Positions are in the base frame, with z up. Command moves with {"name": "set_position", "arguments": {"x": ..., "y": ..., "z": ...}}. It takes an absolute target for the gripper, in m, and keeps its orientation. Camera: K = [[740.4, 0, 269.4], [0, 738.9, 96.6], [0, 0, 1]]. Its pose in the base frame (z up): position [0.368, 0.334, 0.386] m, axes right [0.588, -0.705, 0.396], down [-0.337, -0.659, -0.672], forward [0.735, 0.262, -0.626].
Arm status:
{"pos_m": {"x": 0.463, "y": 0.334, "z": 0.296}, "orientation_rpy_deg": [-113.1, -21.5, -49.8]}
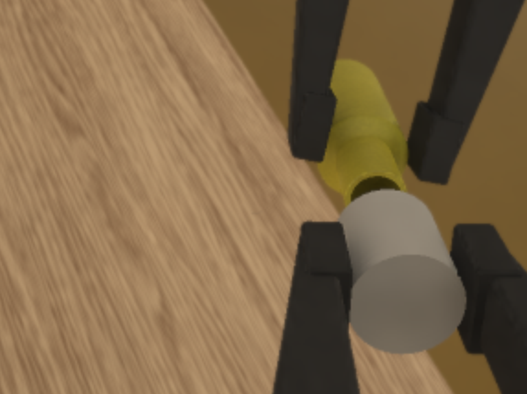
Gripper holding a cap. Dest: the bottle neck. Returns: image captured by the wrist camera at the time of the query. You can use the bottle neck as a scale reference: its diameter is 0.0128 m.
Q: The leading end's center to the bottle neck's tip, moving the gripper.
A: {"name": "set_position", "arguments": {"x": 0.475, "y": 0.340, "z": 0.291}}
